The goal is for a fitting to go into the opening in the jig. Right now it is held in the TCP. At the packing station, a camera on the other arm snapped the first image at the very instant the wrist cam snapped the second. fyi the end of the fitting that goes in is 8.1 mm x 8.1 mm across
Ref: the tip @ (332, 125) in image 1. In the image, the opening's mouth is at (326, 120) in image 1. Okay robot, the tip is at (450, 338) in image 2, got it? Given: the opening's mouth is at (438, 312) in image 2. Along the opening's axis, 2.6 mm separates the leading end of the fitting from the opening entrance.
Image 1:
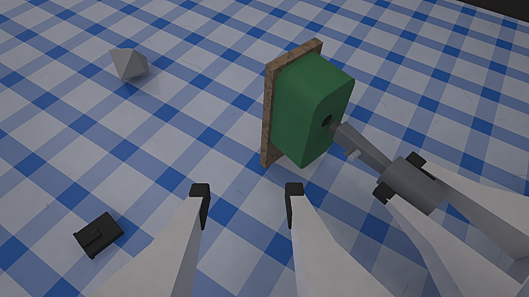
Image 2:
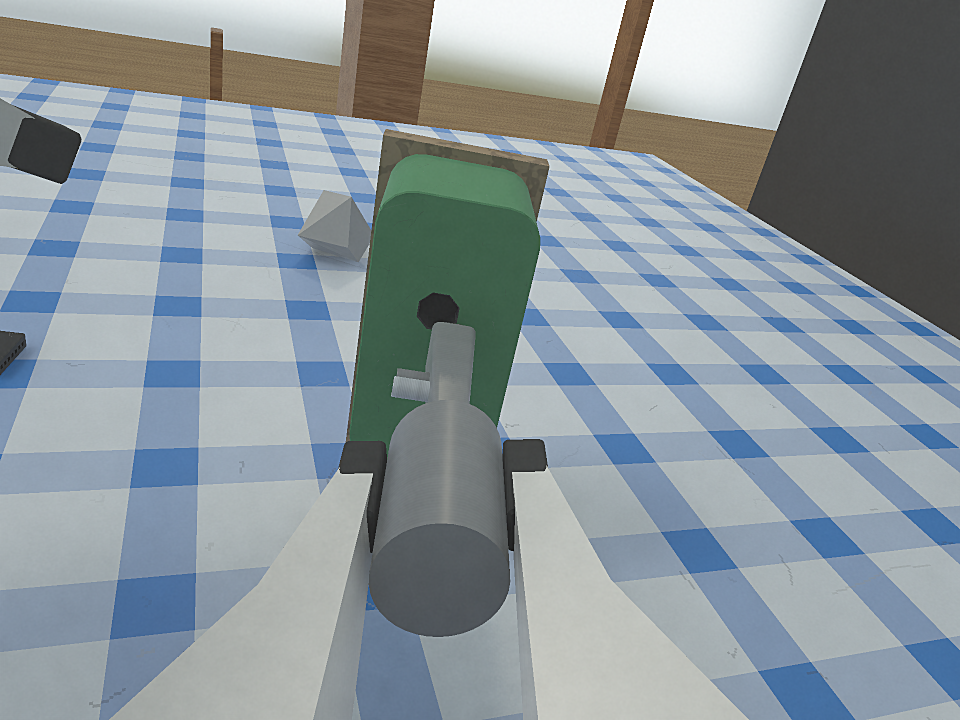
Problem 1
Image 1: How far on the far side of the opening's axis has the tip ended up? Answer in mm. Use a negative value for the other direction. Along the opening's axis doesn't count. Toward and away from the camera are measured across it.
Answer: 6

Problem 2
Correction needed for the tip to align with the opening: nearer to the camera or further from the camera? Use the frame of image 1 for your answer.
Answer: Nearer

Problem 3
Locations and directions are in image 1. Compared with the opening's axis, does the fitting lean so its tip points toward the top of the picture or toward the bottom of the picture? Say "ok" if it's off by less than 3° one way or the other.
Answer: ok
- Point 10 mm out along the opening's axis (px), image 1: (339, 130)
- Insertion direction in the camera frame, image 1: [-0.66, -0.63, 0.41]
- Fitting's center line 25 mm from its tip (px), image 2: (448, 398)
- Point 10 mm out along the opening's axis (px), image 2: (436, 332)
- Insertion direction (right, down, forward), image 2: [-0.02, -0.49, 0.87]
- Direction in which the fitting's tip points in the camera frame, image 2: [-0.02, -0.49, 0.87]
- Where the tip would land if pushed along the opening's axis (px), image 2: (451, 333)
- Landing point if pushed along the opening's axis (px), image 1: (329, 122)

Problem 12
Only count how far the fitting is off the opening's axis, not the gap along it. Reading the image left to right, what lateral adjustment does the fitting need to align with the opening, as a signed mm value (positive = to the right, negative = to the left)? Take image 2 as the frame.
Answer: -3 mm
